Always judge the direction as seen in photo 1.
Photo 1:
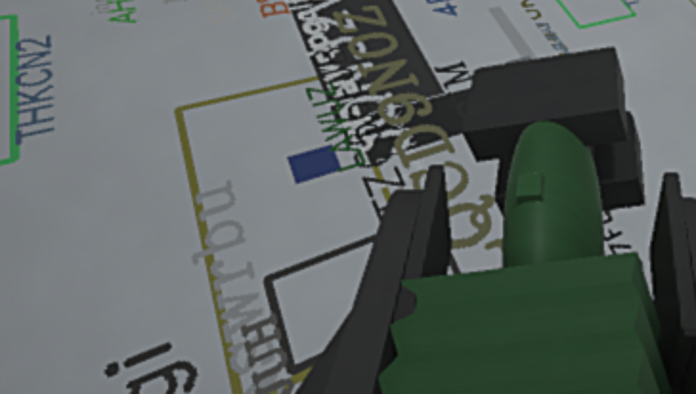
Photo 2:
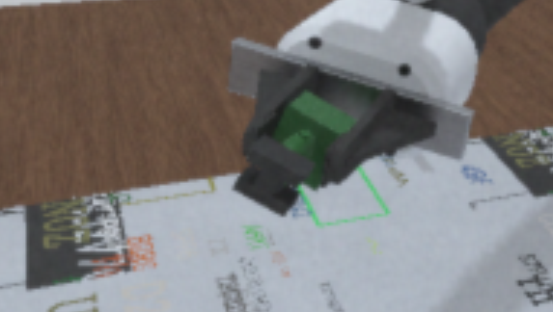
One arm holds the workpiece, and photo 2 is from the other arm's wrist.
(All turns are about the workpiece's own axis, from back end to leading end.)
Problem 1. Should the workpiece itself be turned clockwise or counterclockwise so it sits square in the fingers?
clockwise

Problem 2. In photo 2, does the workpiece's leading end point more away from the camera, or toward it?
toward
